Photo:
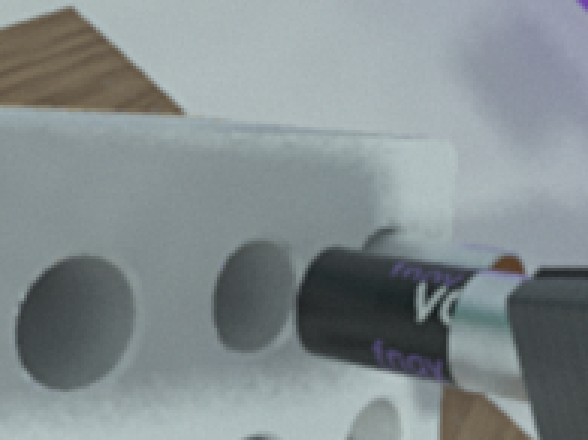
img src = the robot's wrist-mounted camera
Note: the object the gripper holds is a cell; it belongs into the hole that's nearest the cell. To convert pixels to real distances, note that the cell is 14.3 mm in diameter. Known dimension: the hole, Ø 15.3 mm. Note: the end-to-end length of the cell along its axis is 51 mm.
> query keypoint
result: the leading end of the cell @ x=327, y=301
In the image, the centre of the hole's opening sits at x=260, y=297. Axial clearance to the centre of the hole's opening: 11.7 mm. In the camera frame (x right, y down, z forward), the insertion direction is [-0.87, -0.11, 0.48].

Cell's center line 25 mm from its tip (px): x=501, y=334
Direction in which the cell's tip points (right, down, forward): [-0.90, -0.13, 0.41]
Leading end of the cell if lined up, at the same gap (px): x=328, y=310
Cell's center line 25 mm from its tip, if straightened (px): x=493, y=333
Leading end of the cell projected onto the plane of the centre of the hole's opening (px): x=259, y=288
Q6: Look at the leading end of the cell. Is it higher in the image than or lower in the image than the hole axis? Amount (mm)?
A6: Higher, 1.2 mm
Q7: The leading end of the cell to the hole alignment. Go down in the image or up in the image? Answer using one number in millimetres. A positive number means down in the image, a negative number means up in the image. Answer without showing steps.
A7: 1.2
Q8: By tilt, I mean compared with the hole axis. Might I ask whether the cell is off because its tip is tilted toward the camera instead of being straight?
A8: Yes
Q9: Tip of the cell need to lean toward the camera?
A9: No
